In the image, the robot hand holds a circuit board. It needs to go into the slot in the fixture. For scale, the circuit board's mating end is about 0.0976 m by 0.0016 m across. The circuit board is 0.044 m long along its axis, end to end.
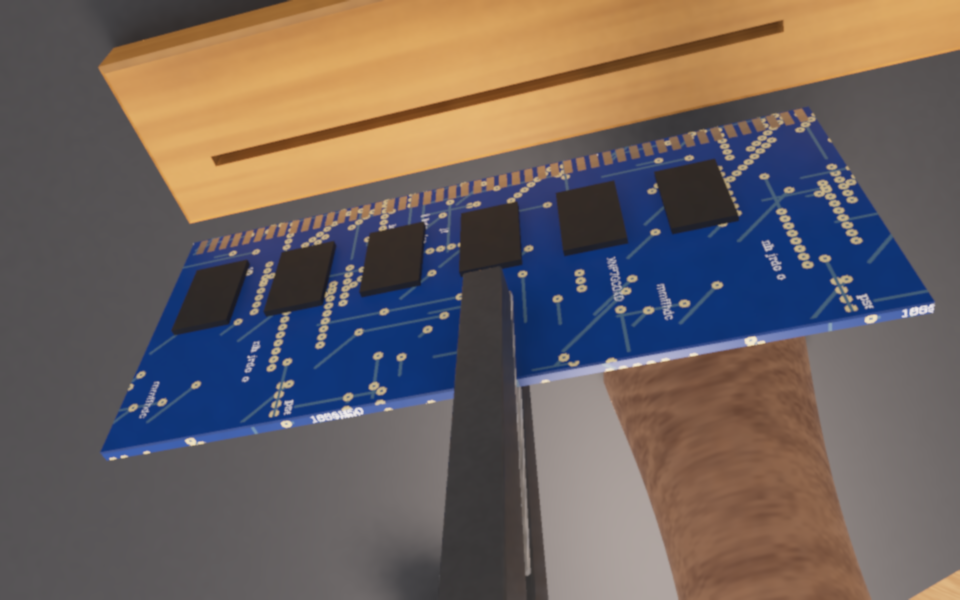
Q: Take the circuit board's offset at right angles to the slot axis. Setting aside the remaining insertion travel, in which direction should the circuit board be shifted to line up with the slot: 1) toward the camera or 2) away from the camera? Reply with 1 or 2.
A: 1

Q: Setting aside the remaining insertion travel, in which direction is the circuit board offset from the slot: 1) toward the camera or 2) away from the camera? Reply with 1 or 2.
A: 2

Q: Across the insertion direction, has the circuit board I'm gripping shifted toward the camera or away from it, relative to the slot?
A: It has shifted away from the camera.
